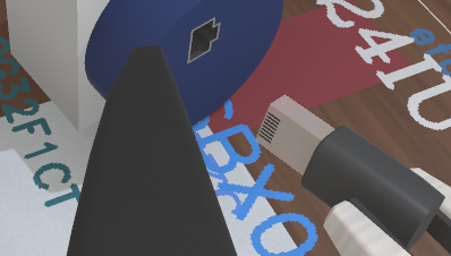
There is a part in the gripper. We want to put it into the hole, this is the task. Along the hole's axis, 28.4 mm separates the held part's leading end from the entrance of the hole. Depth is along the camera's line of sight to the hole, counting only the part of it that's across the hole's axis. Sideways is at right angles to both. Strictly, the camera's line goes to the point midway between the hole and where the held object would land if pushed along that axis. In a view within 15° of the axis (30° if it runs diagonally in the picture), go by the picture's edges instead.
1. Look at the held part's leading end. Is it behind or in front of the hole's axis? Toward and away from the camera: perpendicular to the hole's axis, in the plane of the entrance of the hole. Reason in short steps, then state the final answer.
Tip at (269, 117), hole at (201, 40)
Gap along the axis ≈ 28.4 mm
Pushed straight in, it lands at (192, 45)
Its miss has a component of 3.2 px toward the viewer
Scale that way ≈ 1.79 px/mm
Offset = 3.2 / 1.79 = 1.8 mm
So: in front
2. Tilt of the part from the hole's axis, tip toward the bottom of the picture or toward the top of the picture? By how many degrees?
down, 7°
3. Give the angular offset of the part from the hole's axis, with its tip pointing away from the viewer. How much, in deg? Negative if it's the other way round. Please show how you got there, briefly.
Tip at (269, 117)
30 mm back along its center line: (377, 194)
If it were straight, that would be at (365, 206)
The difference has a component of 2.2 px away from the viewer
At about 1.1 px/mm, that's 2.2 / 1.1 = 2.0 mm
Its tail end leans asin(2.0 / 30) = 4° that way, so its tip points toward the viewer
So: -4
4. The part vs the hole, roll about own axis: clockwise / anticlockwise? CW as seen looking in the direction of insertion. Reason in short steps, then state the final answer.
Across its tip, its midline runs from (262, 134) to (277, 98)
Matched to the hole, that would run from (266, 131) to (272, 102)
So it's rolled about 17° clockwise
So: clockwise
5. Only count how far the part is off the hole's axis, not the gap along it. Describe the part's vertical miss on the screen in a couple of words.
Too far down
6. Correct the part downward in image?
No
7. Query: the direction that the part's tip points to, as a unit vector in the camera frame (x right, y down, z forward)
[-0.69, -0.50, 0.52]
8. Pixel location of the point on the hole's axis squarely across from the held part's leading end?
(278, 111)
